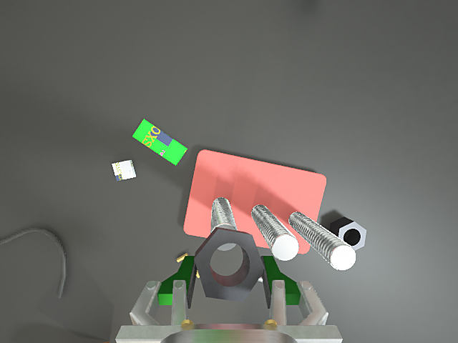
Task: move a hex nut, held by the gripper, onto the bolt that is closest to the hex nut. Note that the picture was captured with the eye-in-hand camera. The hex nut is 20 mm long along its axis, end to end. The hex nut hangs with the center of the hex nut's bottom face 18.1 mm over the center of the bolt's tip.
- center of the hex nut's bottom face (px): (226, 257)
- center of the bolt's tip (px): (224, 237)
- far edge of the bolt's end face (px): (225, 250)
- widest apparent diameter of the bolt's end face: 27 px
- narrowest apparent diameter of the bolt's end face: 26 px
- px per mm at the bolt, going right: 1.2
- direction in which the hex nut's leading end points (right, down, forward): [-0.14, 0.21, 0.97]
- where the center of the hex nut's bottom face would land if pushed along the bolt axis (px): (224, 244)
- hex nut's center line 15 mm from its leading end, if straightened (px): (227, 269)

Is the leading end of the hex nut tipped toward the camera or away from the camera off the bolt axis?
away

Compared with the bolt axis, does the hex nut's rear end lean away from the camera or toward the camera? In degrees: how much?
toward, 17 degrees

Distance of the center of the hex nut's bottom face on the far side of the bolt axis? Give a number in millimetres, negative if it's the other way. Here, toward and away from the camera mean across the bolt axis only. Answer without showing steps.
6.2

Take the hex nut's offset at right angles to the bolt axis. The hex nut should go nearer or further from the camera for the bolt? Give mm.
Nearer, 6.2 mm.

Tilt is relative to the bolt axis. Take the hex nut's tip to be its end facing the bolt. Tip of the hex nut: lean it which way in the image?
Right

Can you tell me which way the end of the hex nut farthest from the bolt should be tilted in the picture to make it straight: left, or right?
Left
